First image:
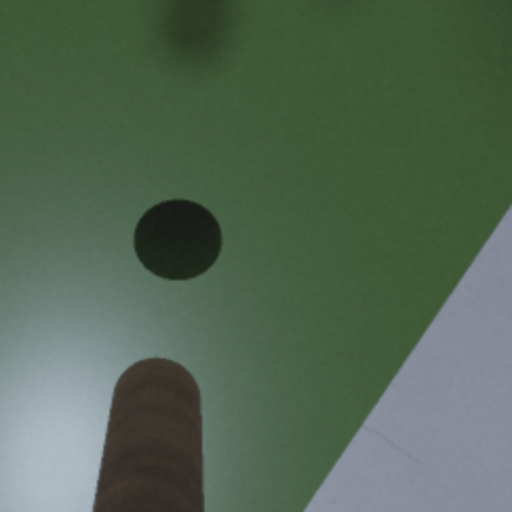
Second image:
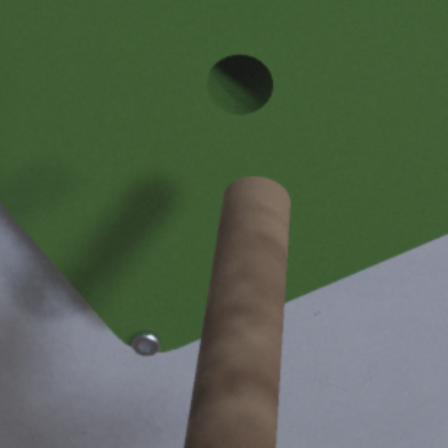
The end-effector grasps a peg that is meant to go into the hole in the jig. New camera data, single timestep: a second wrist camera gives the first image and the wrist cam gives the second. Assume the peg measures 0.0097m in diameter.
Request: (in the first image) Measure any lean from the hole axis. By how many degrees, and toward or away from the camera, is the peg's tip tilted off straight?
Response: 12 degrees, away from the camera.
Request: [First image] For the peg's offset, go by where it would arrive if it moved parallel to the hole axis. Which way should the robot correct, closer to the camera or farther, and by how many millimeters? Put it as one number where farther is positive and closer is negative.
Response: -1.1 mm
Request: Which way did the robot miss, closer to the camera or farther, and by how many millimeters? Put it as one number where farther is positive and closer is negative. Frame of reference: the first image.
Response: +1.1 mm
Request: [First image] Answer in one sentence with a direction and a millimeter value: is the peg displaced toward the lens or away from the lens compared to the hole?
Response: It is displaced 1.1 mm away from the lens.
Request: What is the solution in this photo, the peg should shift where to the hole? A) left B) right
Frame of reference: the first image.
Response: B
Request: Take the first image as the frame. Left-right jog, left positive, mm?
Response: -2.9 mm
